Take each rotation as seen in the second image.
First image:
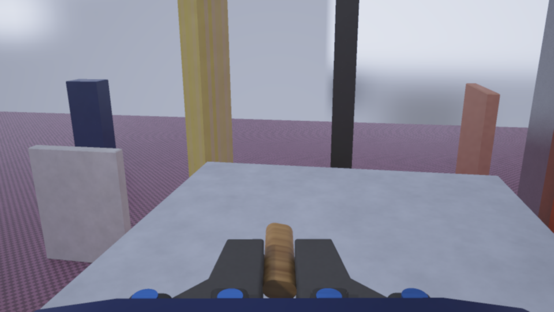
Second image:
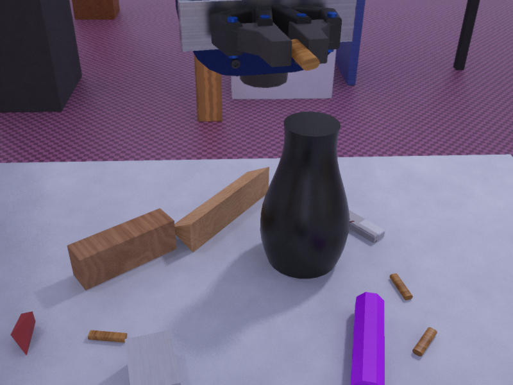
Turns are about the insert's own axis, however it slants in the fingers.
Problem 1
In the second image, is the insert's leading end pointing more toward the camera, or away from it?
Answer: Toward

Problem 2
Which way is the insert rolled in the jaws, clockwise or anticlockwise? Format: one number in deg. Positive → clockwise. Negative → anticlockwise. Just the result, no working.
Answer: -11

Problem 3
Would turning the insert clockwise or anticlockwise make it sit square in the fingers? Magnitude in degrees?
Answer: Clockwise, 11°
